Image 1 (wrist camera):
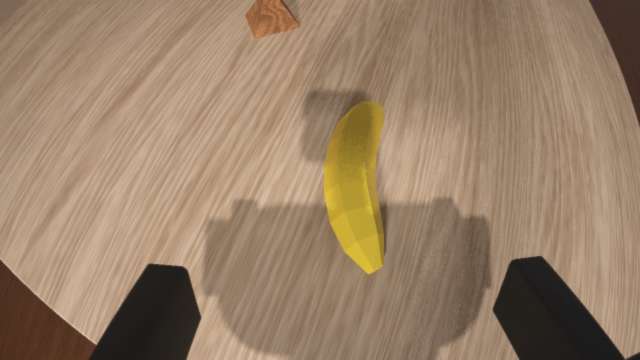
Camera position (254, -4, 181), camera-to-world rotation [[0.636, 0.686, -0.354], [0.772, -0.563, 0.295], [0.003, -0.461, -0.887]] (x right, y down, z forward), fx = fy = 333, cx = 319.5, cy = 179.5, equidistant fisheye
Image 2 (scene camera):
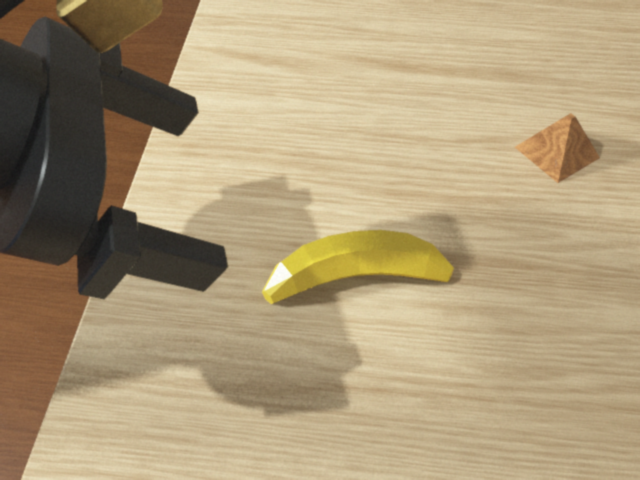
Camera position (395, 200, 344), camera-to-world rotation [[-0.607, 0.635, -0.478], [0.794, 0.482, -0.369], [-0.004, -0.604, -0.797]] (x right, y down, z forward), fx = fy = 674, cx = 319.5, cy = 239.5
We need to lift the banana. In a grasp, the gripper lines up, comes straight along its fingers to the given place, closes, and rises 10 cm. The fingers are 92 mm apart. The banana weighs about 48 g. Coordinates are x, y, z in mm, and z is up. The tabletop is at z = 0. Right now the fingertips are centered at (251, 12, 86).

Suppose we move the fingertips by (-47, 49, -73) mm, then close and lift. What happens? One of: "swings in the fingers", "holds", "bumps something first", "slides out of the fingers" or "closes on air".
holds
